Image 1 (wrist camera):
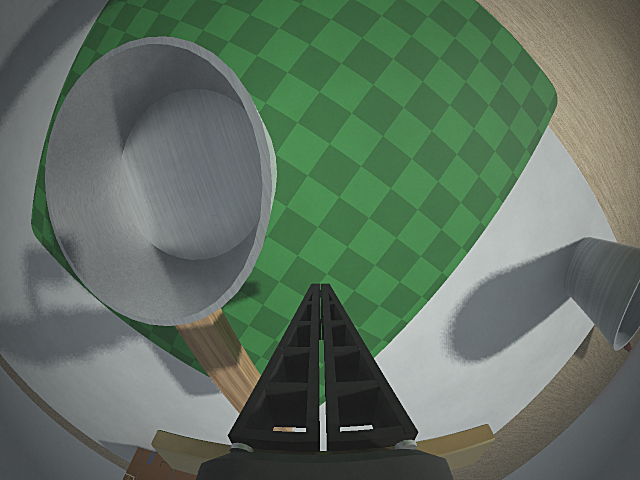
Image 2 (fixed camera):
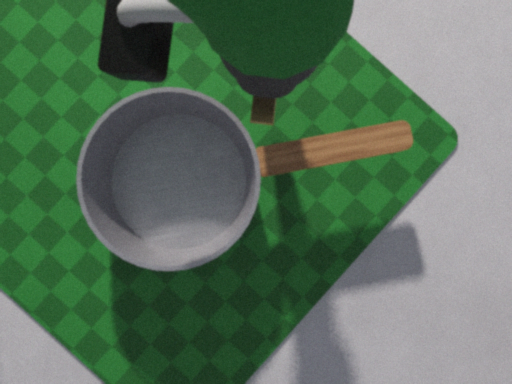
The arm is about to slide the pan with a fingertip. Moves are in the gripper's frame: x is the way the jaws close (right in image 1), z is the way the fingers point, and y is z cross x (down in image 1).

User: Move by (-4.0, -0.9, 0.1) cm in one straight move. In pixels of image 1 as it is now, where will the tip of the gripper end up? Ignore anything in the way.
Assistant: (246, 276)

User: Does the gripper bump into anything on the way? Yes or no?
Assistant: Yes

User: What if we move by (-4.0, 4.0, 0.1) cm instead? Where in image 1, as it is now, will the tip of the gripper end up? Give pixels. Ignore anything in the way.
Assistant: (256, 345)

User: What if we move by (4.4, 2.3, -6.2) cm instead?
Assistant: (428, 402)

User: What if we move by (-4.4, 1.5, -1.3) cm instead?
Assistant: (239, 326)
